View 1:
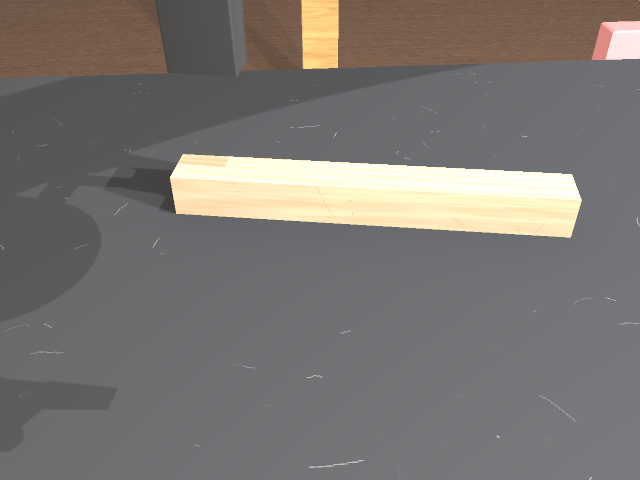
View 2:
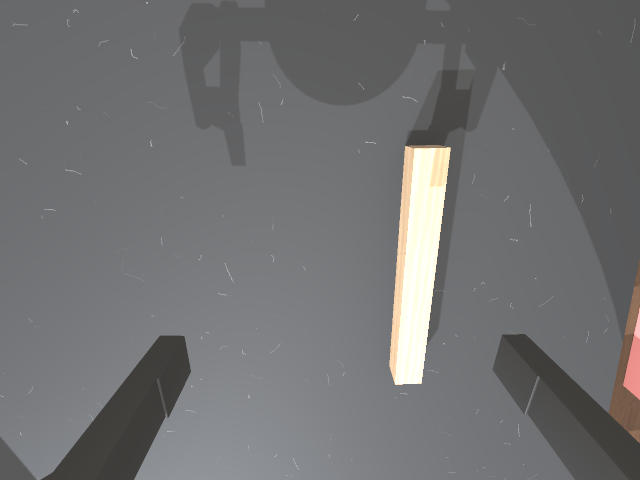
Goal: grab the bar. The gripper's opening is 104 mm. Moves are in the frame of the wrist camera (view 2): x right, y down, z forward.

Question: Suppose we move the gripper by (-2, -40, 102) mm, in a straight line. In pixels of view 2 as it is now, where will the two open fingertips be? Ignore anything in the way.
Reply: (251, 236) and (406, 236)

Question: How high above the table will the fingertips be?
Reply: 6 mm

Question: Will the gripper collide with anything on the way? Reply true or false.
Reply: true
